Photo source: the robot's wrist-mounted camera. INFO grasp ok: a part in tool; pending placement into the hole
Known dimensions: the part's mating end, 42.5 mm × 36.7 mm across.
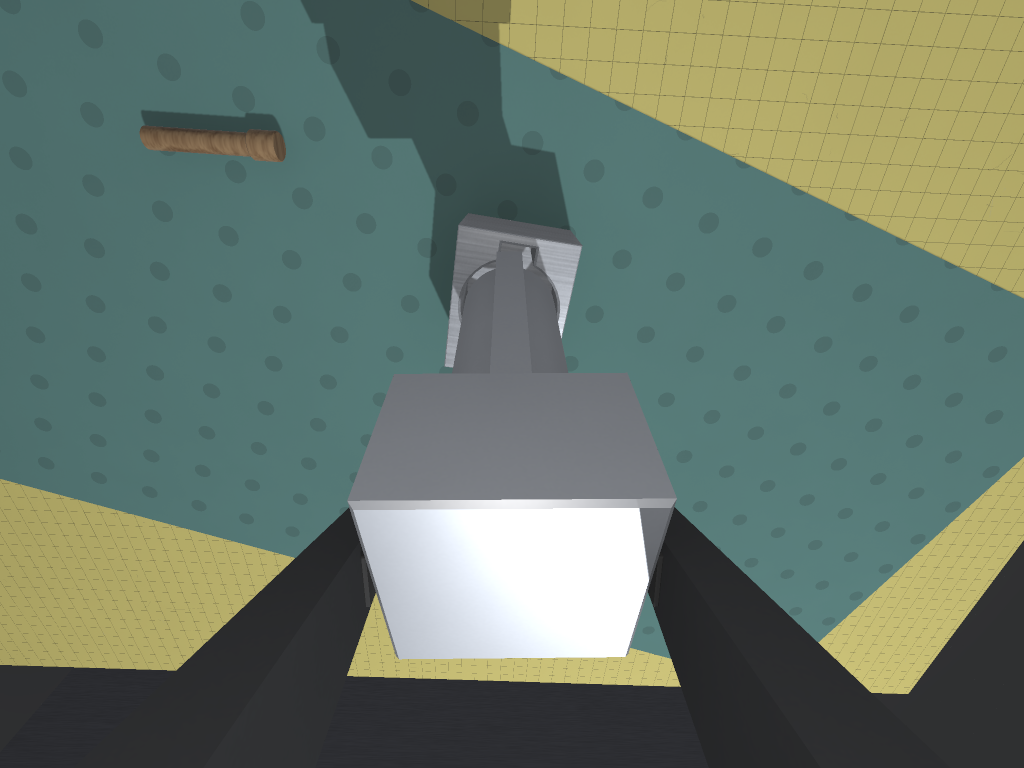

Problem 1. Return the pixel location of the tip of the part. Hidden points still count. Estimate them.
[509, 308]
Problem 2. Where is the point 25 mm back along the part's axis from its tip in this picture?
[509, 338]
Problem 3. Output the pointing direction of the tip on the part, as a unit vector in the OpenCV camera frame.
[-0.01, -0.57, 0.82]
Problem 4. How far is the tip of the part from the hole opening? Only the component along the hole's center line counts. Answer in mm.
4.1 mm
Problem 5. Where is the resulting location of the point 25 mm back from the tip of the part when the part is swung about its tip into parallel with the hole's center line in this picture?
[508, 329]
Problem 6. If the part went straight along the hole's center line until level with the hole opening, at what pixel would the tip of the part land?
[509, 305]
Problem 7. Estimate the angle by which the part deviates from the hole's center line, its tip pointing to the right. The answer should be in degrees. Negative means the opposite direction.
-1
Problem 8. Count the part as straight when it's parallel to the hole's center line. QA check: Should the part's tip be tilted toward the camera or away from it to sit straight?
The tip should be tilted 8° away from the camera.
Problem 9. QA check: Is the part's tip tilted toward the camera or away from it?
The tip is tilted 8° toward the camera.
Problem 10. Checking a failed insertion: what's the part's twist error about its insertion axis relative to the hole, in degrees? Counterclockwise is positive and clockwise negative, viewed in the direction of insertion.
9°
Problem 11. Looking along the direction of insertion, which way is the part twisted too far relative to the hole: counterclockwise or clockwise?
counterclockwise
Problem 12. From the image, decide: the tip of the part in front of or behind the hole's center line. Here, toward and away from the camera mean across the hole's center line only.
In front
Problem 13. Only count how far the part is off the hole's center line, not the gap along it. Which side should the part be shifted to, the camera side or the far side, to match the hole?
The far side, 1.8 mm.
